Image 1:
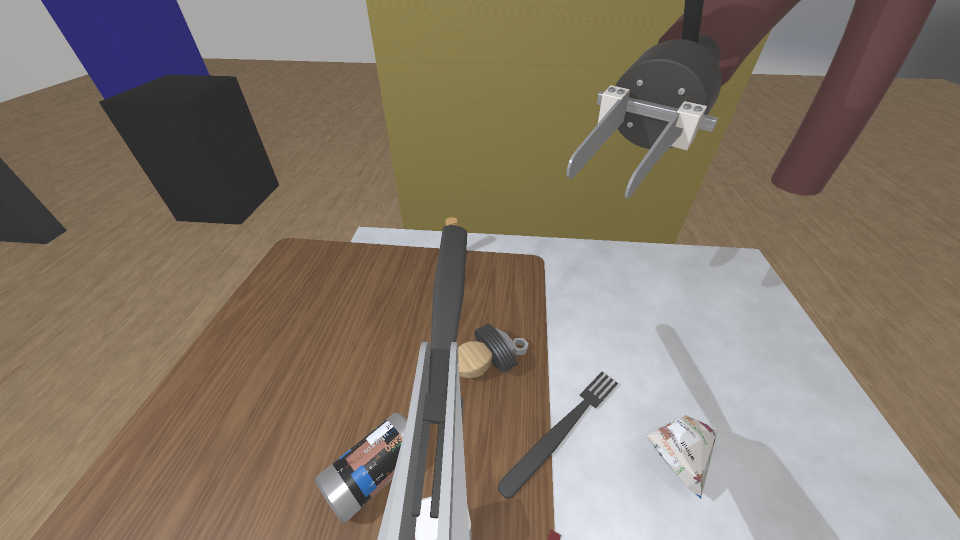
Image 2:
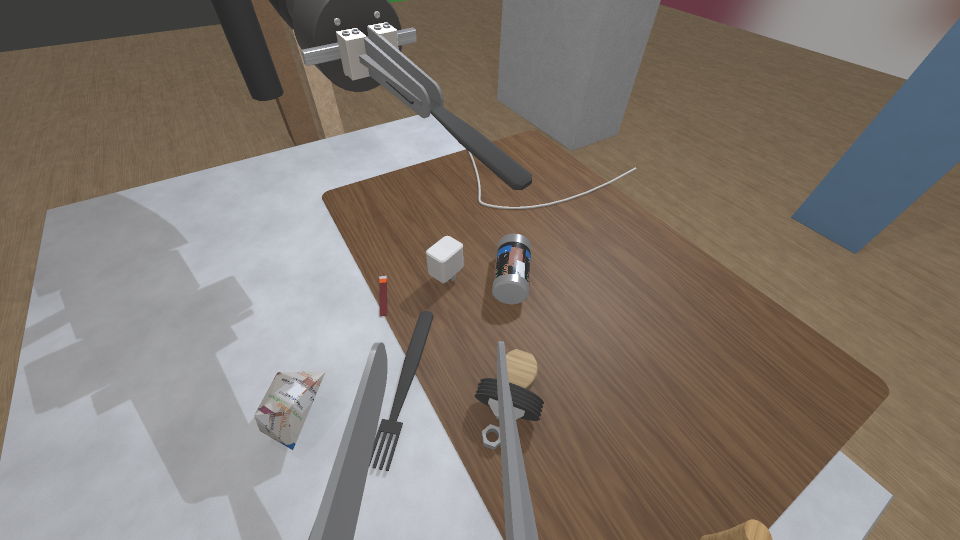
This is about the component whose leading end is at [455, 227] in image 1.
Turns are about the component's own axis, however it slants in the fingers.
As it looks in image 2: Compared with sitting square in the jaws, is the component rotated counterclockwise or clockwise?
Counterclockwise

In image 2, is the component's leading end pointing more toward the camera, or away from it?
Toward
